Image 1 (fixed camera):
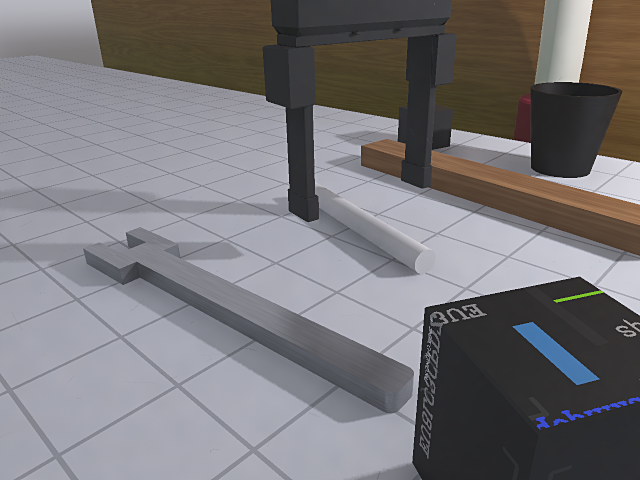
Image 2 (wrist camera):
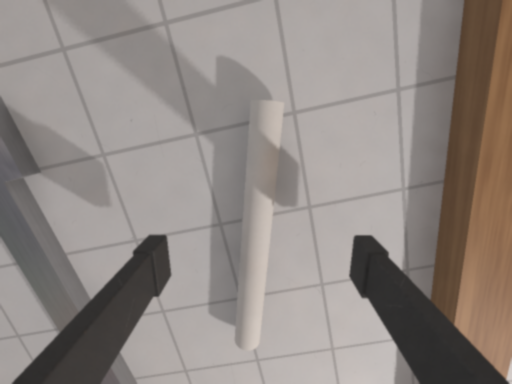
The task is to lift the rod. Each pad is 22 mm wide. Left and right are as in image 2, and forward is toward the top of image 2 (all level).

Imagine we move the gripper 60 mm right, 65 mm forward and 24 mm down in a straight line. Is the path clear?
No
